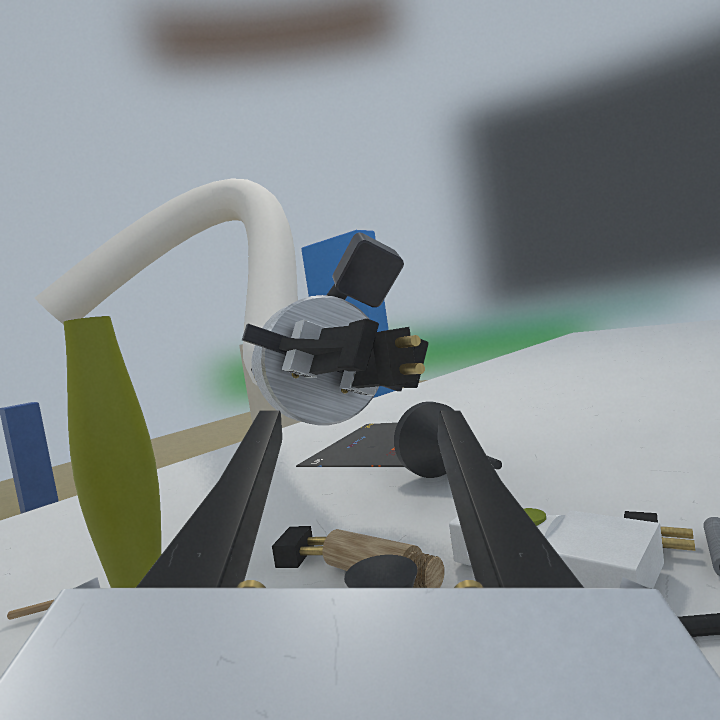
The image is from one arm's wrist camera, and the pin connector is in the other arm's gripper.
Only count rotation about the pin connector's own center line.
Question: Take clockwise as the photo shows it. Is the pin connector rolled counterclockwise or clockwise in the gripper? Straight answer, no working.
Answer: counterclockwise
